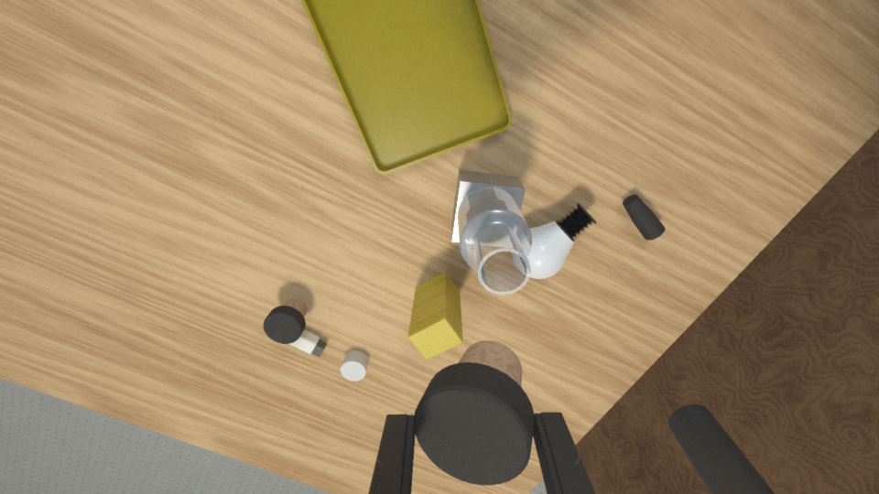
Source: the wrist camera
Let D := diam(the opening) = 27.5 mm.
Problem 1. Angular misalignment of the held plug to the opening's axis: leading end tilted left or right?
Right

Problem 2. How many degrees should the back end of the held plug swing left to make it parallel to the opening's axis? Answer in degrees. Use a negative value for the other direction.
-15

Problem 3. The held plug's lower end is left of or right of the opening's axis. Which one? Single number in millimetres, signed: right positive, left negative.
-16

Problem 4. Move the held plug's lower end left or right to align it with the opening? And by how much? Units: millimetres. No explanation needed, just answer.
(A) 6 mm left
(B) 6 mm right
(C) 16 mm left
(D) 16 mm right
D

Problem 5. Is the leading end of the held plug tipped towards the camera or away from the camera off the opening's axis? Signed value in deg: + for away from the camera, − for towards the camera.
+9

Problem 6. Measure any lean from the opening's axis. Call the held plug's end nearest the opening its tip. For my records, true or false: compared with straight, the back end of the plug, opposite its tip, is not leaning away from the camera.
True
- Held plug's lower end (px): (491, 367)
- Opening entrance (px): (504, 272)
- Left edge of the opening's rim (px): (481, 276)
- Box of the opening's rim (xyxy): [481, 251, 527, 291]
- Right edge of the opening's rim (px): (526, 267)
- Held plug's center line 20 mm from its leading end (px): (481, 399)
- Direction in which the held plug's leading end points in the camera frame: [0.31, -0.30, 0.90]
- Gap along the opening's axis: 83 mm
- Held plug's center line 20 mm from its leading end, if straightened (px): (497, 405)
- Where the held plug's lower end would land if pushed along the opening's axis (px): (477, 272)
